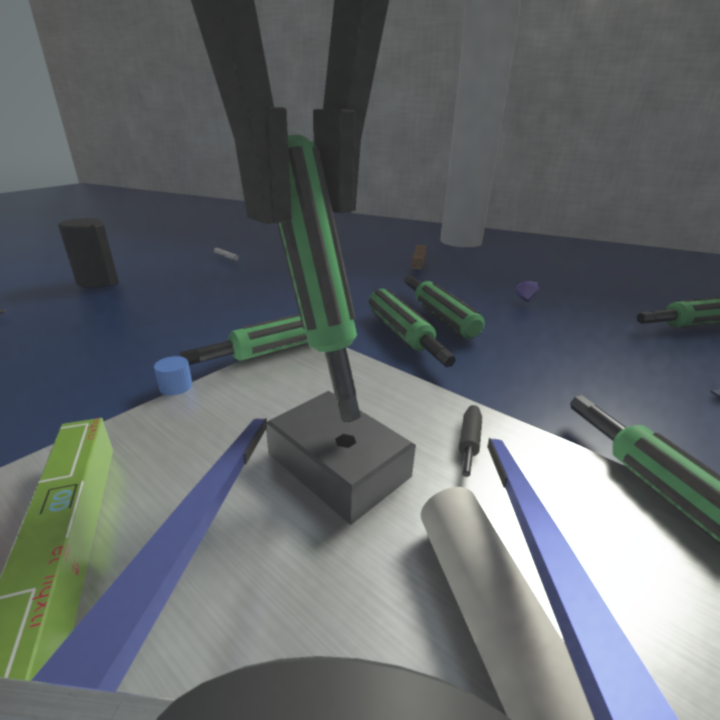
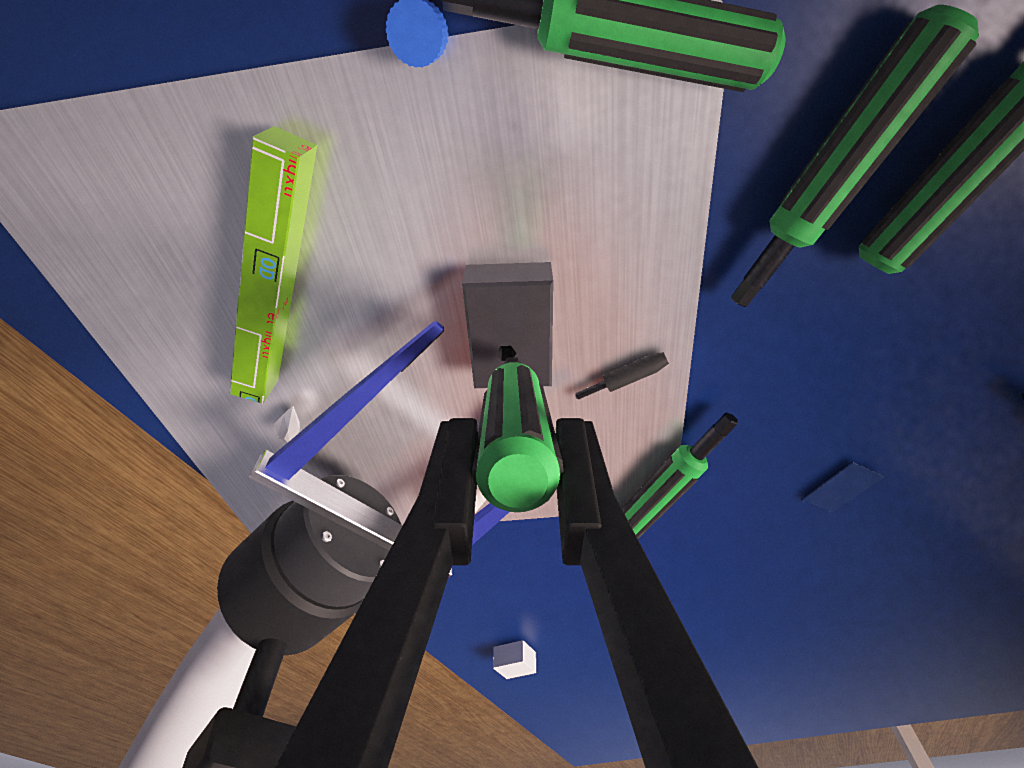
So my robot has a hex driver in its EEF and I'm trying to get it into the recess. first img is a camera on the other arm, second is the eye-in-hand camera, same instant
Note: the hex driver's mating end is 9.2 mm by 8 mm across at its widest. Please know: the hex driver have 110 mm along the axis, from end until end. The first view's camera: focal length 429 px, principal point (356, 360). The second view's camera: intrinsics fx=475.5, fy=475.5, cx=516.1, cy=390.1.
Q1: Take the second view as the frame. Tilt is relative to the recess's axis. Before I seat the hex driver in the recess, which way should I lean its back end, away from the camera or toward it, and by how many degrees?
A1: Away from the camera, by 22 degrees.
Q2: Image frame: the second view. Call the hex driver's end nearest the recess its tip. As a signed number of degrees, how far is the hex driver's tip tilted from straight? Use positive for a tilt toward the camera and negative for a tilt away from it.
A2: -22°
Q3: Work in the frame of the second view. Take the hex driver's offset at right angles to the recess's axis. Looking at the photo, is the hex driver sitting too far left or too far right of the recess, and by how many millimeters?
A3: Too far right, 3.1 mm
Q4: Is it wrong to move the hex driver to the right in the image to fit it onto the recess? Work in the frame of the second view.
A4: Yes
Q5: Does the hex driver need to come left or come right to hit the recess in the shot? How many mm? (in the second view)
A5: Left, 3.1 mm
